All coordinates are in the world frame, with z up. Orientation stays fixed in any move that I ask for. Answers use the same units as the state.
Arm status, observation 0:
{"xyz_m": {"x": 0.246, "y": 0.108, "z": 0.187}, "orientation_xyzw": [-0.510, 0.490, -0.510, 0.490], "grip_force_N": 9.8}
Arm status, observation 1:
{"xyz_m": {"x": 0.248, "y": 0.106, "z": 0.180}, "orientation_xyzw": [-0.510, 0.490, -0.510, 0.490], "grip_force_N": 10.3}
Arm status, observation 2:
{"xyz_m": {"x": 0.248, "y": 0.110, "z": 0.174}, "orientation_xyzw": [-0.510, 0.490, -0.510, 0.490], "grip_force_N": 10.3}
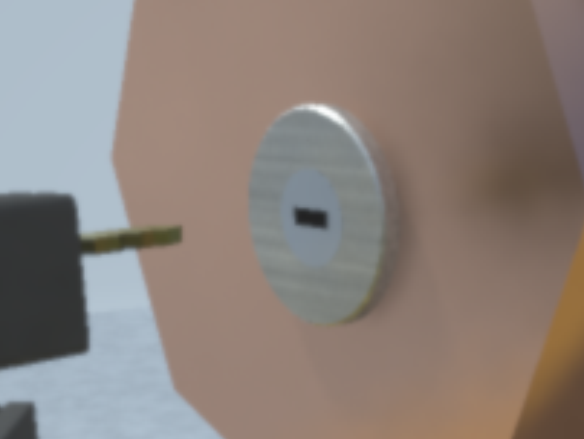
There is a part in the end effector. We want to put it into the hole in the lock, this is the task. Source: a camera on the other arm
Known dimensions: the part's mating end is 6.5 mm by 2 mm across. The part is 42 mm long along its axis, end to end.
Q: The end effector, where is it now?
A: {"x": 0.248, "y": 0.110, "z": 0.174}

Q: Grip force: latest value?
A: 10.3 N

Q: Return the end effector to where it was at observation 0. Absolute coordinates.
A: {"x": 0.246, "y": 0.108, "z": 0.187}
